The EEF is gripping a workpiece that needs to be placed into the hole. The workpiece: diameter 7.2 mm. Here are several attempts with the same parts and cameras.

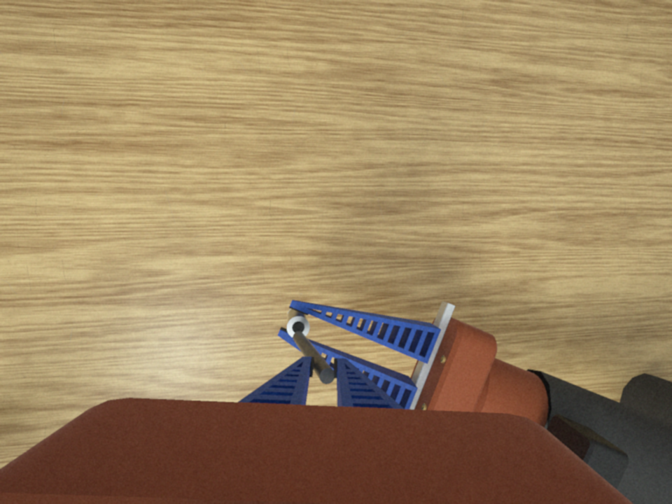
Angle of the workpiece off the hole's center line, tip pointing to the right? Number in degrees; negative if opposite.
-9
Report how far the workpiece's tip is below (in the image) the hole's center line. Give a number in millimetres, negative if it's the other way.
+3.5

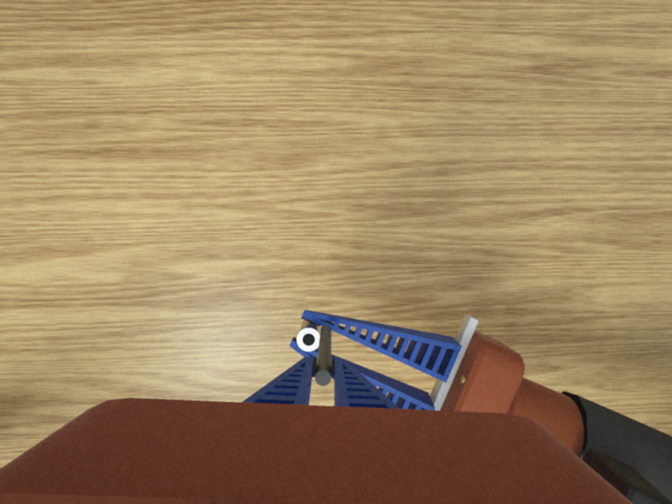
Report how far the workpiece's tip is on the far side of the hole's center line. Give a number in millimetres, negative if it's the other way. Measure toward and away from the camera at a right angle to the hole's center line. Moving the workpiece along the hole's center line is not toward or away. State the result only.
-7.3

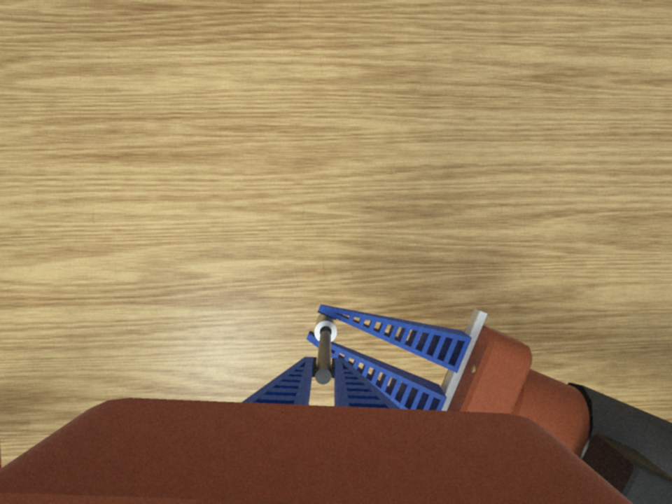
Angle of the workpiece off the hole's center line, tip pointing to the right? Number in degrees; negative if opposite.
0
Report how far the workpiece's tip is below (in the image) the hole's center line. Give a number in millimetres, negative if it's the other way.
0.0

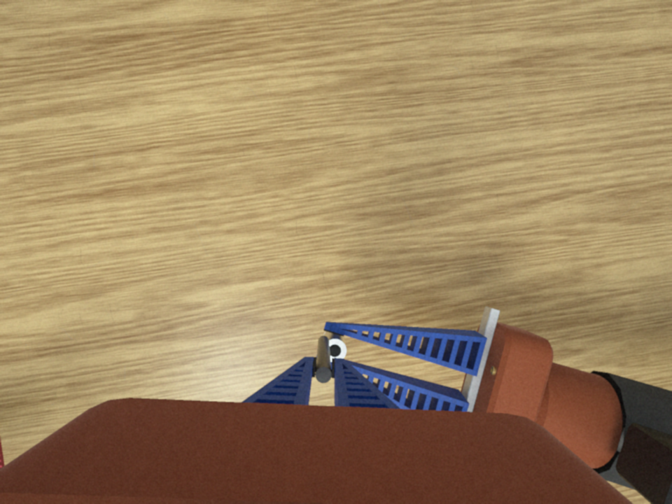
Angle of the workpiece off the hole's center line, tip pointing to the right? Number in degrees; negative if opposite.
-1
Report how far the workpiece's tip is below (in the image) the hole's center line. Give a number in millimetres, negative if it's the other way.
-6.1

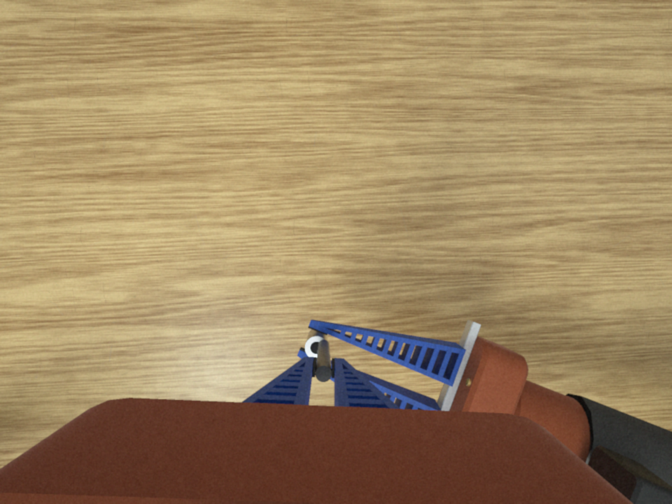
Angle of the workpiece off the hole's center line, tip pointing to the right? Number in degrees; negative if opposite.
-1
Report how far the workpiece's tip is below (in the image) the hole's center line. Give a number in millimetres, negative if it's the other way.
-3.1

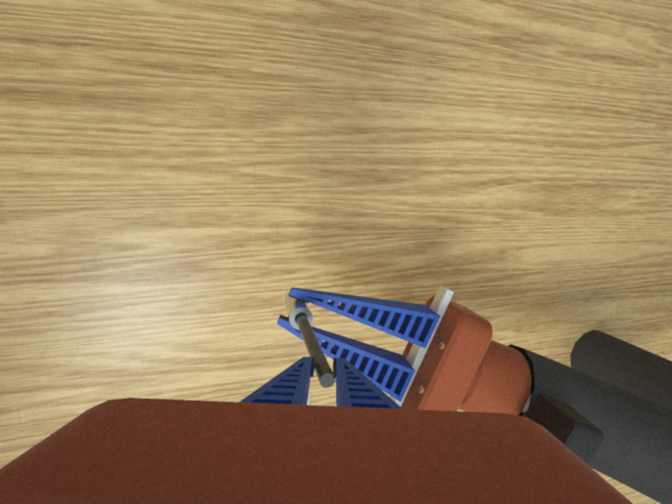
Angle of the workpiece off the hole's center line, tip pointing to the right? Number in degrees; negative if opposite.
0
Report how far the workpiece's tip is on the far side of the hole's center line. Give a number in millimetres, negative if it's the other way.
0.0

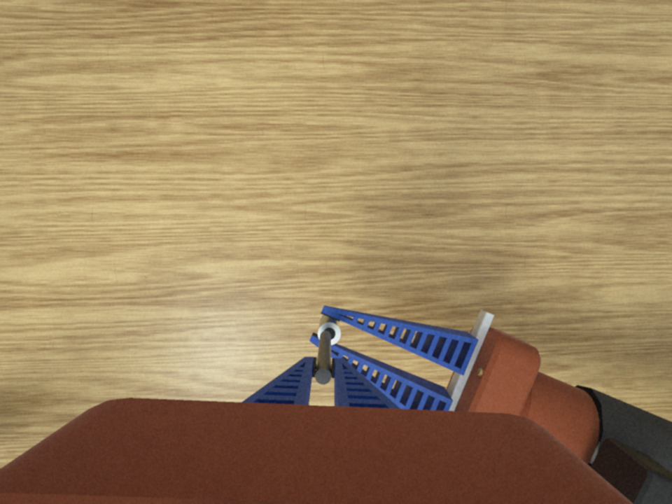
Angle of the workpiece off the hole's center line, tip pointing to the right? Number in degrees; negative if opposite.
0
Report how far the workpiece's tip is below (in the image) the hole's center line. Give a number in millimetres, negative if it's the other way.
0.0

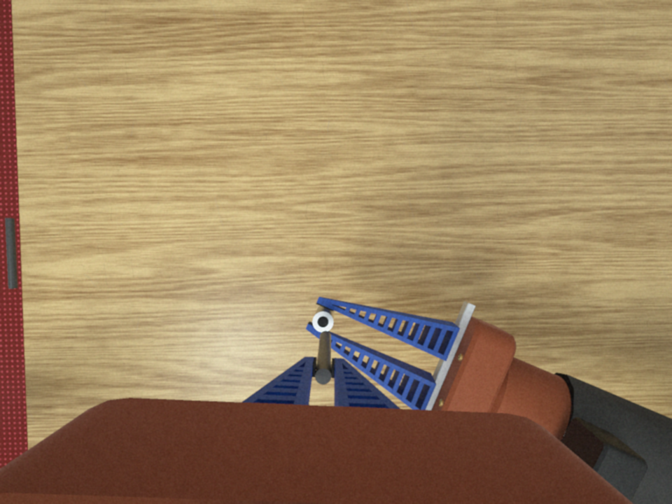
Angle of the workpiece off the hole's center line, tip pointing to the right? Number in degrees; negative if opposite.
-2
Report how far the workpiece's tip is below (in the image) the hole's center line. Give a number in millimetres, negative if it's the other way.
+3.0
